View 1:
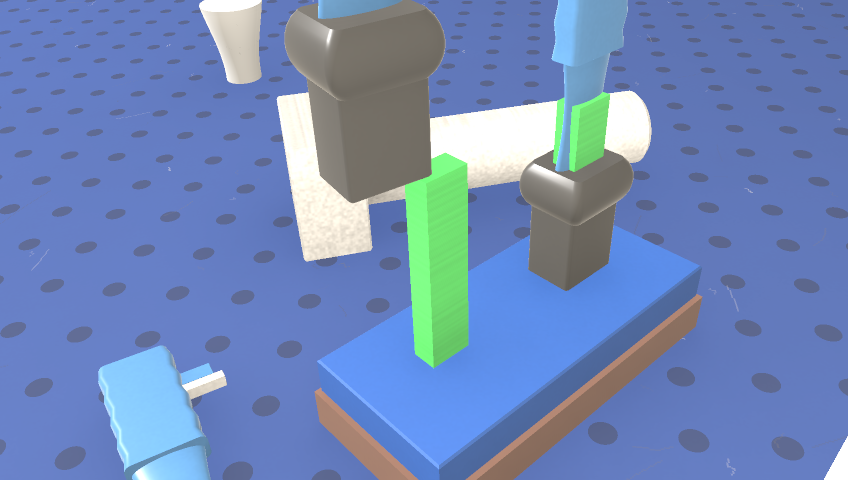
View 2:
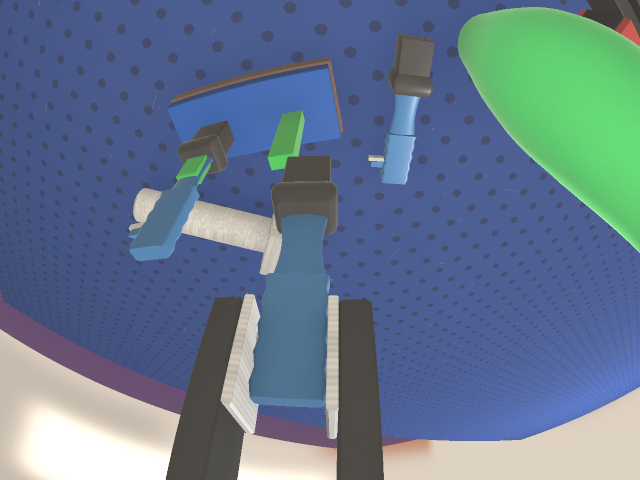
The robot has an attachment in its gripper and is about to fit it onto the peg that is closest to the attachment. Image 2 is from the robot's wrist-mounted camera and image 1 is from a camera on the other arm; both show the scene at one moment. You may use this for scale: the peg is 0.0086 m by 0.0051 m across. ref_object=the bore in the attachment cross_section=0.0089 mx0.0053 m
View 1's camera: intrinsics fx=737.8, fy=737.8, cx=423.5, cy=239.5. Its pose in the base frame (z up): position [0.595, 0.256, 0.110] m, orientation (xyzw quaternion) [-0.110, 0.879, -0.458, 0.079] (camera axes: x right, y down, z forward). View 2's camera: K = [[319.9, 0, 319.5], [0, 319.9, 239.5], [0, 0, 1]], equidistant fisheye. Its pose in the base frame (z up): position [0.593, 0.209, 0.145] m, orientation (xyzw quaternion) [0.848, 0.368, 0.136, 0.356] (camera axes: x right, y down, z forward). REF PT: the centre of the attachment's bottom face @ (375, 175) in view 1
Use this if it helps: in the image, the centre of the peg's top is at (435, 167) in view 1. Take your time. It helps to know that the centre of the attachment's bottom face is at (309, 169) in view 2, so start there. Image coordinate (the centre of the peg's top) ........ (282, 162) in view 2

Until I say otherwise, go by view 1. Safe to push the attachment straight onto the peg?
Not yet. Twist the attachment 8.7° counterclockwise, as seen from its tail end. Move the attachment 9.3 mm right and 1.8 mm farther from the camera. Then slide it straight on.

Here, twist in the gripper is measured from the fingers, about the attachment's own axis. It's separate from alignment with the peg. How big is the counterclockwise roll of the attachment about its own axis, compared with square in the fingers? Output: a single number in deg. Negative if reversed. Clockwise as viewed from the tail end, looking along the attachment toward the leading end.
0.0
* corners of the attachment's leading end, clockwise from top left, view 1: (318, 175), (397, 149), (434, 175), (351, 205)
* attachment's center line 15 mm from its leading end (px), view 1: (367, 82)
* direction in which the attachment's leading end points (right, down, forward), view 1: [0.04, 0.82, 0.57]
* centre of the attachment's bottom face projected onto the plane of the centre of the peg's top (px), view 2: (309, 169)
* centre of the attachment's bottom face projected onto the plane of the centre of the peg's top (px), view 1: (375, 176)
